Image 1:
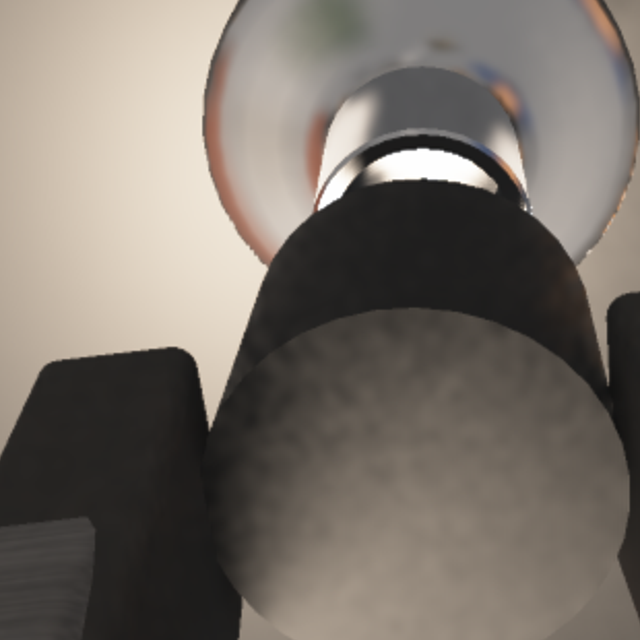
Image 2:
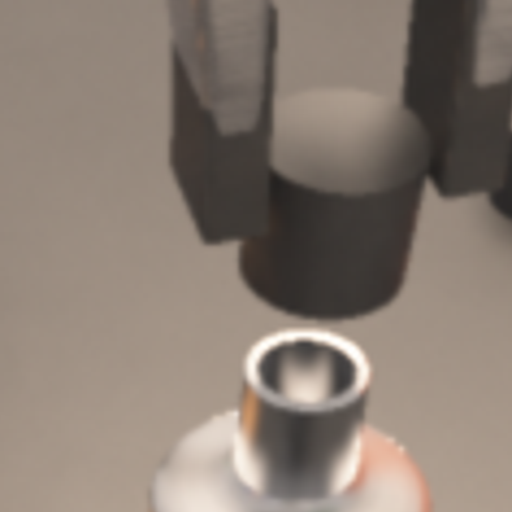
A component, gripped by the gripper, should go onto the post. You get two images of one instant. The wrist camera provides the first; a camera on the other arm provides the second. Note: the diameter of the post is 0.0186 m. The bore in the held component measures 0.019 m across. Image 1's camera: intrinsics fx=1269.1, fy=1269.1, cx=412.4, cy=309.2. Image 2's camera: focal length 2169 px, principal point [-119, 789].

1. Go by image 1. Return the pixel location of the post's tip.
[422, 236]
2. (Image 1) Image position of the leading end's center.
[422, 337]
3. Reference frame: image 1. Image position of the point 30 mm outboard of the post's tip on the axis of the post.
[424, 431]
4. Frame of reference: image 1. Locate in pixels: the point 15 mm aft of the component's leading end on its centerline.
[416, 445]
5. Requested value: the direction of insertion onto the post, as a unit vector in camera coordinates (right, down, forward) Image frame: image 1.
[0.00, -0.45, 0.89]
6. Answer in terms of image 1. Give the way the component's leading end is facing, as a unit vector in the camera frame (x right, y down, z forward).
[0.03, -0.41, 0.91]
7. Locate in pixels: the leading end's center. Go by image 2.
[320, 268]
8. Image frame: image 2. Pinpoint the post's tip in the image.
[307, 369]
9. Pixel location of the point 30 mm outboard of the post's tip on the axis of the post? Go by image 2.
[329, 194]
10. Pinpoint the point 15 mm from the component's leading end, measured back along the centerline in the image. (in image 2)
[336, 179]
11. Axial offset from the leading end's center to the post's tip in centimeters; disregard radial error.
1.78 cm
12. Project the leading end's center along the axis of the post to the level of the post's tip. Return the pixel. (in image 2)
[307, 369]
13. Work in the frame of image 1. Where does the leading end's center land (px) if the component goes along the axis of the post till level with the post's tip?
[421, 235]
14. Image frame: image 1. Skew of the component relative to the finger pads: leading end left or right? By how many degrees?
right, 5°
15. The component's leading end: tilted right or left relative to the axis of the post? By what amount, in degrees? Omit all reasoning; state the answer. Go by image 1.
right, 1°
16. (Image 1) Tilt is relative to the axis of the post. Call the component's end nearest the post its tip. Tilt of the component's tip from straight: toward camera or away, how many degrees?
Away, 3°
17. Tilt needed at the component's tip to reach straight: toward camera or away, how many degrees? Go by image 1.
Toward, 3°
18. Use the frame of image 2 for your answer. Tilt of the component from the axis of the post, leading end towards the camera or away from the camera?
away
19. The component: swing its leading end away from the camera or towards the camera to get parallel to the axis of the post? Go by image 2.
towards
